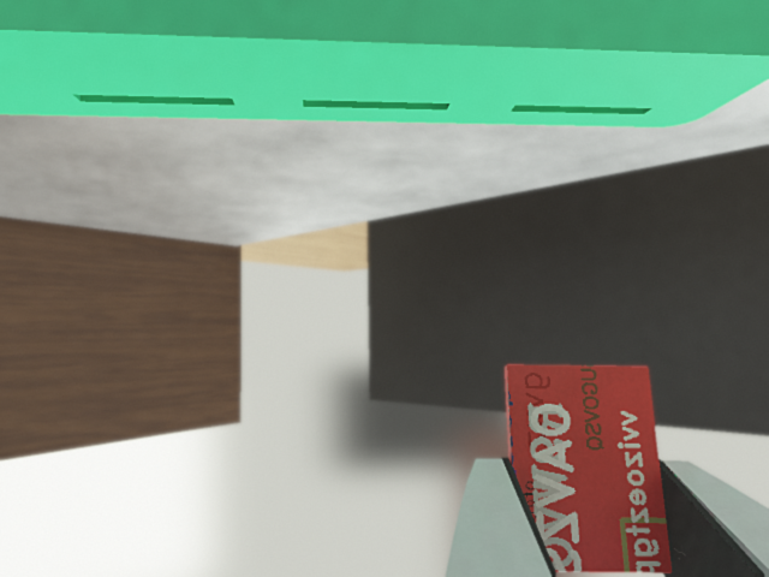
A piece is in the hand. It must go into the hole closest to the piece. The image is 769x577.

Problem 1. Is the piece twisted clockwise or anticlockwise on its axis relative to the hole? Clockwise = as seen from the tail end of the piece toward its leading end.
anticlockwise
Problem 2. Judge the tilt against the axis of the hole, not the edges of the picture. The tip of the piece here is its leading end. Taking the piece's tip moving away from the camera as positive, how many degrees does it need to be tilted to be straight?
-11°
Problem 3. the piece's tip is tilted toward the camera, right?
no
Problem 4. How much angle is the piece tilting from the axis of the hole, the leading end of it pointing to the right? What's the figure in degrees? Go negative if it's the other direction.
-2
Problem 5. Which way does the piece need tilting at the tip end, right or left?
Right
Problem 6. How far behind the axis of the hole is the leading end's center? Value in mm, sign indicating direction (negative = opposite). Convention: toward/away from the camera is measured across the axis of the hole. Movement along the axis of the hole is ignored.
0.6
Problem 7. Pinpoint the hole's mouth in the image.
[581, 109]
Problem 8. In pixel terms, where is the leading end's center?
[575, 365]
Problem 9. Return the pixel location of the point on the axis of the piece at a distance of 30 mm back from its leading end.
[591, 557]
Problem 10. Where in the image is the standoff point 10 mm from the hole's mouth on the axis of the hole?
[583, 165]
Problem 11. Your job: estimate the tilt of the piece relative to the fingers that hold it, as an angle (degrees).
61°
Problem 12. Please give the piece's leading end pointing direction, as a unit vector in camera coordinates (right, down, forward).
[0.01, -0.96, 0.27]
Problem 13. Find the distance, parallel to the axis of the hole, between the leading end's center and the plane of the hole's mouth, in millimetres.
44.5 mm
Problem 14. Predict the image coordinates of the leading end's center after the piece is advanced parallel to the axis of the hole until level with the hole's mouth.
[564, 113]
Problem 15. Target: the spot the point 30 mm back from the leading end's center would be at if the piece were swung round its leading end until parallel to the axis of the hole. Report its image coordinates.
[583, 546]
